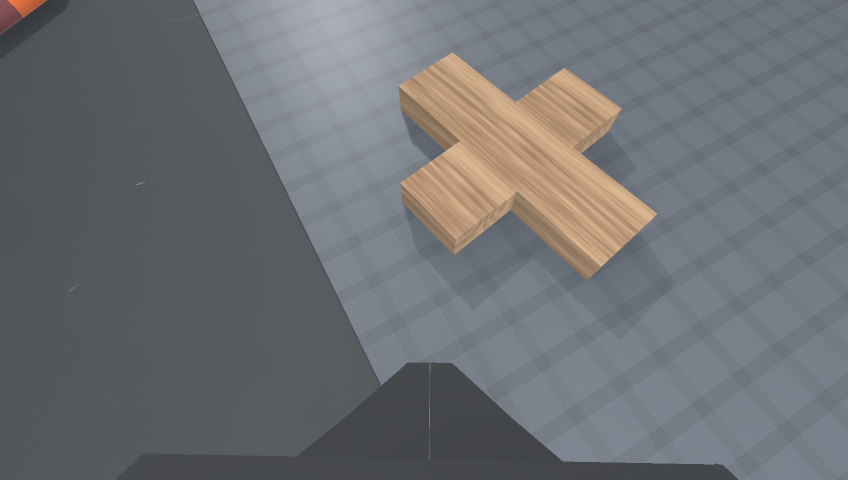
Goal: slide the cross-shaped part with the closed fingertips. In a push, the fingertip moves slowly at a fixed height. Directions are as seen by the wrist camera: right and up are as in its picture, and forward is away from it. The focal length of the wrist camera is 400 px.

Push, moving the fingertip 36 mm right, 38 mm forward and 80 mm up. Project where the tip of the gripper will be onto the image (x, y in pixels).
(521, 146)

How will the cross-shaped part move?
It slides along with almost no turn.

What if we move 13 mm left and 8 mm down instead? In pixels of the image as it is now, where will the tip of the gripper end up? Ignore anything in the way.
(384, 416)

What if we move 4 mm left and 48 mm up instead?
(415, 226)
